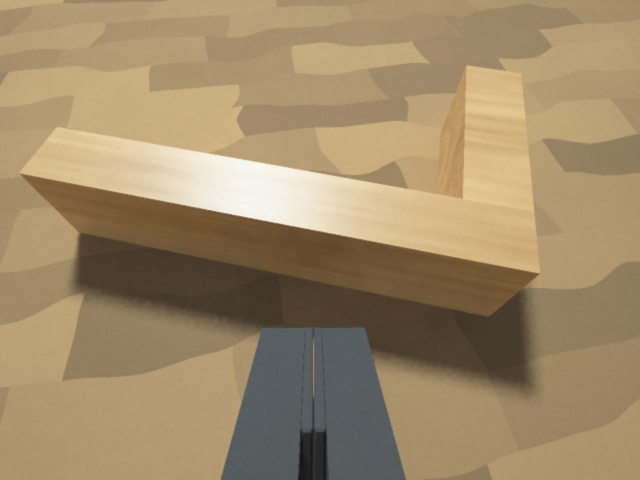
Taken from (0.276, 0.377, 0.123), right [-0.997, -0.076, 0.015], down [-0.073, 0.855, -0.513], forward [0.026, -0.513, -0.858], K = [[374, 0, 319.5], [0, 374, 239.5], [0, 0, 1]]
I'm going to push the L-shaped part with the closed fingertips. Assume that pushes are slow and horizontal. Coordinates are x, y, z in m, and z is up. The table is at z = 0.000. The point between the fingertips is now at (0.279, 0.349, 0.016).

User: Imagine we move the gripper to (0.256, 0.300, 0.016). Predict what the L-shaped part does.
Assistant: It slides, and turns counterclockwise by about 15° (seen from above).

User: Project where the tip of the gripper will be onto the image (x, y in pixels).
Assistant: (390, 214)

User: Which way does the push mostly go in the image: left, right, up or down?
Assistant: up

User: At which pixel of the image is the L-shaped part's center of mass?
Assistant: (341, 203)

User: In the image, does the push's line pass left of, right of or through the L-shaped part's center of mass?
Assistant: Right of it

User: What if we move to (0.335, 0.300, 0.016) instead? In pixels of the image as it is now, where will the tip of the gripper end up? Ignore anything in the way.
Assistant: (165, 198)

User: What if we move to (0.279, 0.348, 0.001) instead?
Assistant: (313, 359)

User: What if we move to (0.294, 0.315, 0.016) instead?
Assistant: (275, 244)

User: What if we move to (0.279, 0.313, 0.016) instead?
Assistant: (322, 242)

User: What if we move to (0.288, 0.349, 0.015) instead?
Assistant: (281, 347)
